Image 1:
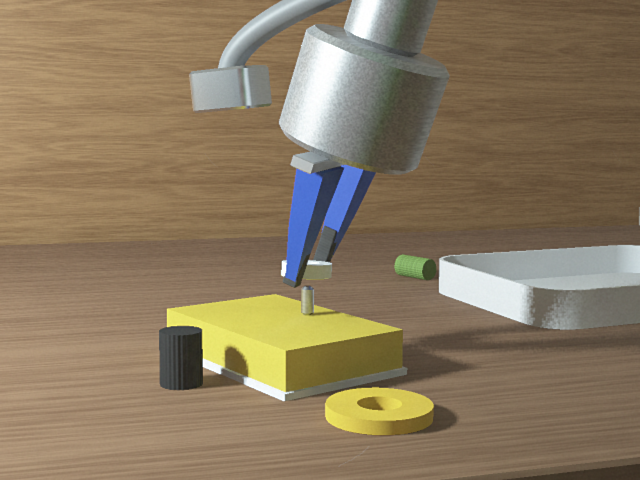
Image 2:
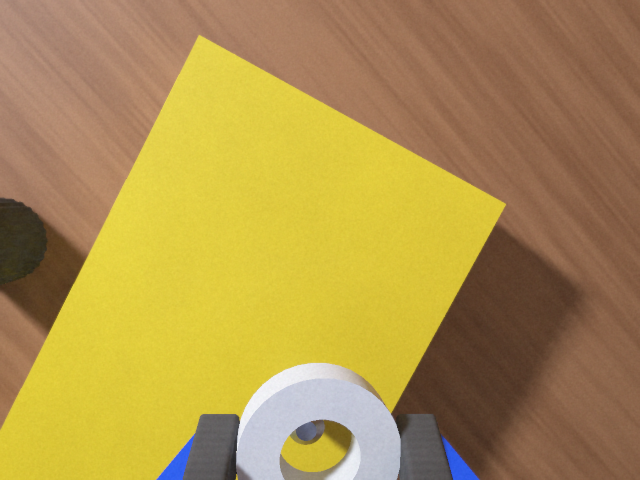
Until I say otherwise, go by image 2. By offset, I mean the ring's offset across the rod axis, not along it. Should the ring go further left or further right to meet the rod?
left
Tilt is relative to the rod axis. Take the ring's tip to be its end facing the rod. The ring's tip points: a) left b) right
a
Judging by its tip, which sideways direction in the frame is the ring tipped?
Left
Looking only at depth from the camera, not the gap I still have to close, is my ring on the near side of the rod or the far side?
It's on the near side.
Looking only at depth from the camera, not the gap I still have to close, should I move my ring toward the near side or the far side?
Toward the far side.
